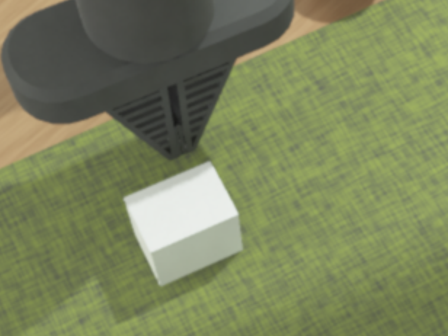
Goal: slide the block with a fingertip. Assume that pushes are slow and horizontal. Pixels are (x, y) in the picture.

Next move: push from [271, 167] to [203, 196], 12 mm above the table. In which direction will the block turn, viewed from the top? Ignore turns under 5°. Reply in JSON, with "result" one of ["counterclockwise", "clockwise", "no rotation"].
{"result": "counterclockwise"}

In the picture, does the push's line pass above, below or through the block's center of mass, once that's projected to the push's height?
Above it

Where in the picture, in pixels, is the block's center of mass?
[184, 224]

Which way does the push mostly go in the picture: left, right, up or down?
left
